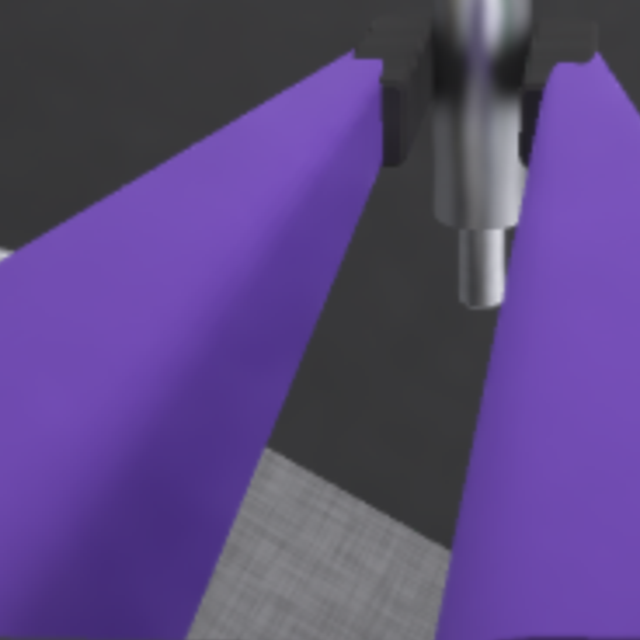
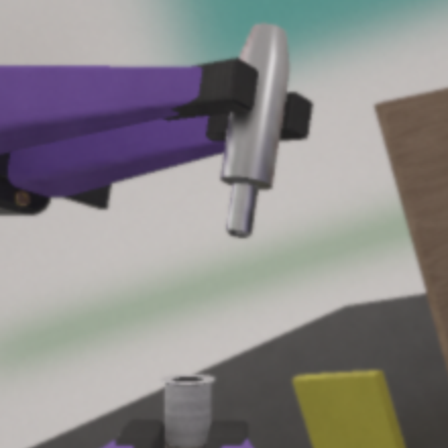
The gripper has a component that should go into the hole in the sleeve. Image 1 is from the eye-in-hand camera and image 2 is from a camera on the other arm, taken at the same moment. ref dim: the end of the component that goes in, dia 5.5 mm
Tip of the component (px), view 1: [482, 302]
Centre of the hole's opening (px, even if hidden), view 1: [570, 533]
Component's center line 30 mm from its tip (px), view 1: [482, 46]
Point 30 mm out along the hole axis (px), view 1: [630, 303]
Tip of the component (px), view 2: [238, 236]
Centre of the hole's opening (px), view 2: [187, 379]
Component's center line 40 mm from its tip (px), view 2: [267, 45]
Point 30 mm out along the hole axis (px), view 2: [186, 221]
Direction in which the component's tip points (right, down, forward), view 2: [-0.15, 0.99, -0.03]
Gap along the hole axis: 27.2 mm
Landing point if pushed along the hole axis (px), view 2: [238, 367]
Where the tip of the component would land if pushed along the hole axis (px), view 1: [432, 513]

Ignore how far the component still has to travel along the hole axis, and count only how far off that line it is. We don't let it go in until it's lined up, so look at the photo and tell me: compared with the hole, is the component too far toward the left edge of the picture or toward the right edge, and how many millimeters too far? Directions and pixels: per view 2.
Toward the right edge, 10.1 mm

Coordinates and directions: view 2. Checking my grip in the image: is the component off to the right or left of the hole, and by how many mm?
Right, 10.1 mm

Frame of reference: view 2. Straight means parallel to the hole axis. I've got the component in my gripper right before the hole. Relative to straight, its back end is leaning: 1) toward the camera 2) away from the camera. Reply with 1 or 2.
2

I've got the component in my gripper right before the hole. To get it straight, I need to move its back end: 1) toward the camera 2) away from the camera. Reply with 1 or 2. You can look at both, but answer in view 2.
1

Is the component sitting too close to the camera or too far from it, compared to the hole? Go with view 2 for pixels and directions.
Too far

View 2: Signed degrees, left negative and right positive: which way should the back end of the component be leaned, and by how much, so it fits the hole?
-9°
